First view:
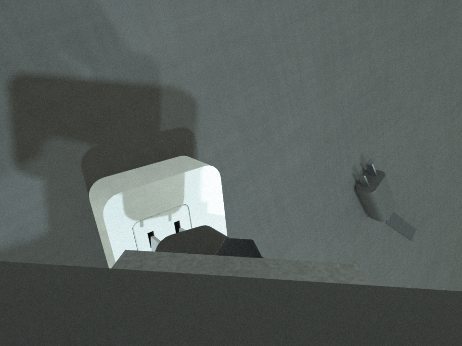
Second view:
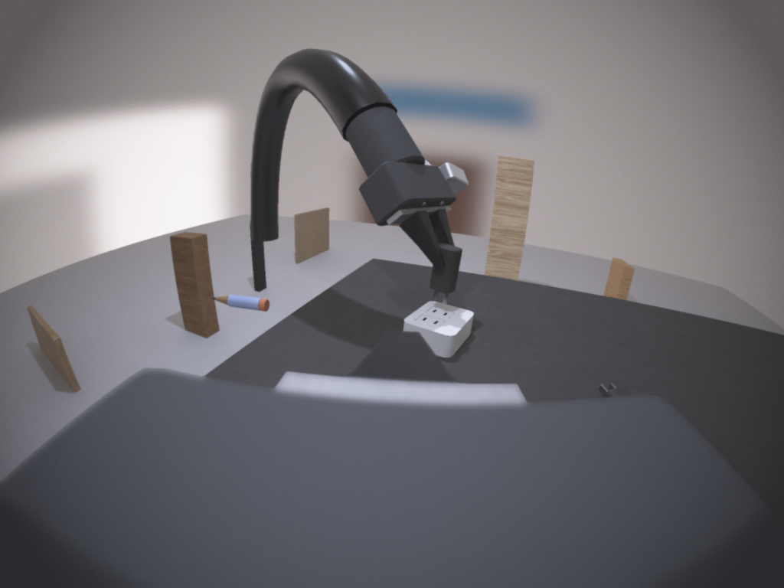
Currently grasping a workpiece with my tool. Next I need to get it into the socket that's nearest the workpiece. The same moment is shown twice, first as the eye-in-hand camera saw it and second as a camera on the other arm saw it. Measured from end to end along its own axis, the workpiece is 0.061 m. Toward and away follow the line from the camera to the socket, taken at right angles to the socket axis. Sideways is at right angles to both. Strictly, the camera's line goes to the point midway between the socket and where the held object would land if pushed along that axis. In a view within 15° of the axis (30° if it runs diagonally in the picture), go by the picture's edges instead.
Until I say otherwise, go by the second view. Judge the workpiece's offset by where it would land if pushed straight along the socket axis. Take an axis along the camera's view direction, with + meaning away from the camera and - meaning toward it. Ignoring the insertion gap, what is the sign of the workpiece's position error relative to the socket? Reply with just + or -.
+
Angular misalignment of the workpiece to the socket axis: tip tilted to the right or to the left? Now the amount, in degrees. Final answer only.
3 degrees left
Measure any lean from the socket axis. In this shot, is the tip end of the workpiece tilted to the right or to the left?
It's tilted to the left.
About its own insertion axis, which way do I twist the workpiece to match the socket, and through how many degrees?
Counterclockwise, through 9 degrees.
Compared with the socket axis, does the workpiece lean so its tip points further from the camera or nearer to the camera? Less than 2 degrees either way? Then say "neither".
neither
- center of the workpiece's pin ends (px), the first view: (166, 238)
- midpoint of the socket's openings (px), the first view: (165, 233)
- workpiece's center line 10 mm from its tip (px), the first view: (178, 248)
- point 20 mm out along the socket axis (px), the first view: (186, 253)
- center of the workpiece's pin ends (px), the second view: (439, 302)
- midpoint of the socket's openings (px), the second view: (440, 312)
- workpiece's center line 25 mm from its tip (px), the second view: (443, 280)
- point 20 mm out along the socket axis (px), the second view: (442, 295)
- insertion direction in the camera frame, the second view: [-0.06, 0.93, 0.37]
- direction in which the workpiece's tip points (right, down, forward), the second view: [-0.11, 0.92, 0.37]
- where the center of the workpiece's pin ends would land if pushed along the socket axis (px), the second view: (438, 310)
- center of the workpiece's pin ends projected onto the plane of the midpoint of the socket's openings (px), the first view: (157, 229)
